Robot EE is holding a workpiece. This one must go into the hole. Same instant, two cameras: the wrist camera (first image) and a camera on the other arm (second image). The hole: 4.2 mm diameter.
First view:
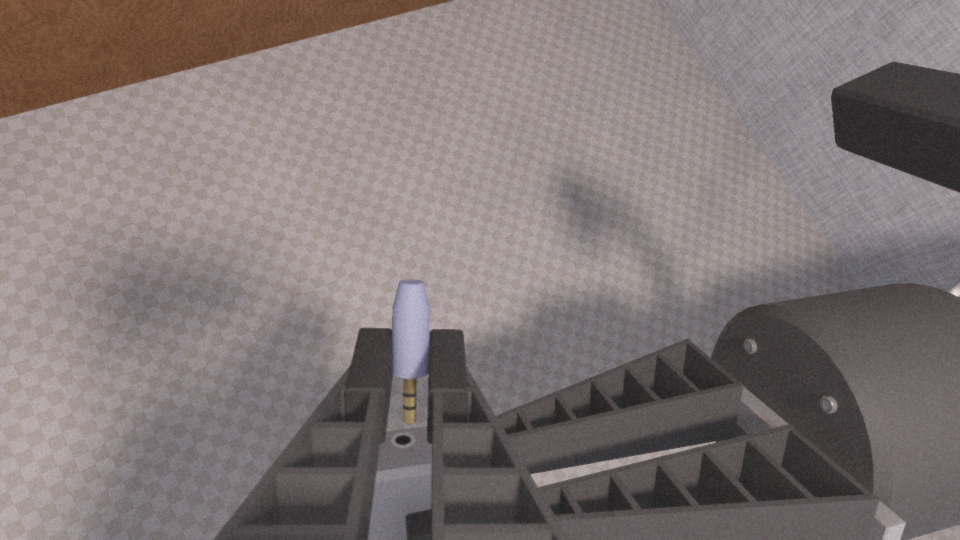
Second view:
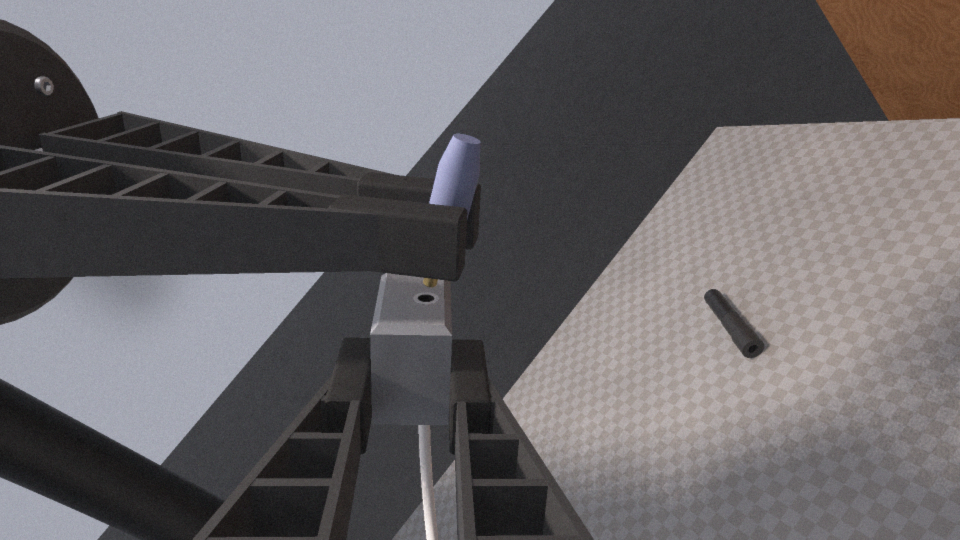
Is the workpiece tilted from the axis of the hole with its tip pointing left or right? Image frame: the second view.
left
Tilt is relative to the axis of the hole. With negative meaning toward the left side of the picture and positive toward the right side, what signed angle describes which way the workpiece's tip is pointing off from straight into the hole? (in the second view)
-11°
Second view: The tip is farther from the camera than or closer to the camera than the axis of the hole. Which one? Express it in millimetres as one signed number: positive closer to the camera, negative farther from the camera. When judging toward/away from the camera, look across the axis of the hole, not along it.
2
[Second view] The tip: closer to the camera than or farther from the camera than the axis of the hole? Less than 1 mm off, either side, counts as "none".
closer
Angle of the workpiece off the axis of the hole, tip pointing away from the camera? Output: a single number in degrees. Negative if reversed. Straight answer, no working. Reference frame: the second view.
2
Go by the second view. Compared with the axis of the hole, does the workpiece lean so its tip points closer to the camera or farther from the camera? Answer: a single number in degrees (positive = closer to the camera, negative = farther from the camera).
-2
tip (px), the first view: (409, 422)
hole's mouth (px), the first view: (403, 440)
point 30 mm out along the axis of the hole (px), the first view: (403, 340)
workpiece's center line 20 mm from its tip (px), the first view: (410, 349)
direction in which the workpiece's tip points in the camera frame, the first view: [-0.03, 0.98, 0.19]
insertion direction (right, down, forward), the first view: [-0.05, 0.92, 0.38]
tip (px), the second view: (429, 285)
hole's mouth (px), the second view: (426, 298)
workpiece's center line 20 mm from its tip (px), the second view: (448, 211)
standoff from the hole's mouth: 5 mm
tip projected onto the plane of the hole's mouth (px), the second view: (428, 301)
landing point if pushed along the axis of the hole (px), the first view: (409, 437)
